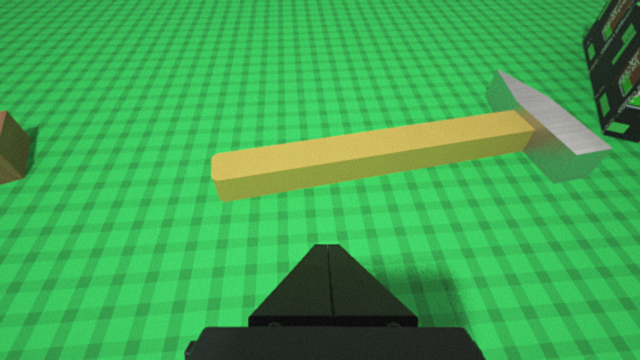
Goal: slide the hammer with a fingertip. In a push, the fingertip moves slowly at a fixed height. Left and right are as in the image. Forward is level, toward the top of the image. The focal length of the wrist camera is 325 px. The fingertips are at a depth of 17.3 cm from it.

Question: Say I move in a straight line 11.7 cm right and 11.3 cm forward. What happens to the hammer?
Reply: It slides, and turns clockwise by about 25° (seen from above).

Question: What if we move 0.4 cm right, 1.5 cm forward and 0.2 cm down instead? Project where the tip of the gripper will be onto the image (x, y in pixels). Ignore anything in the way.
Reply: (332, 229)

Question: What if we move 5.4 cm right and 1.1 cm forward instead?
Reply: (424, 234)

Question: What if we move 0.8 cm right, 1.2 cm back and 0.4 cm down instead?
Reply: (342, 275)

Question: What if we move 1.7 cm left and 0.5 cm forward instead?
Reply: (294, 242)

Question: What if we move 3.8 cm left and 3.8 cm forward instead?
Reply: (263, 195)

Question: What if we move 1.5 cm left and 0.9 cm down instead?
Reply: (299, 259)
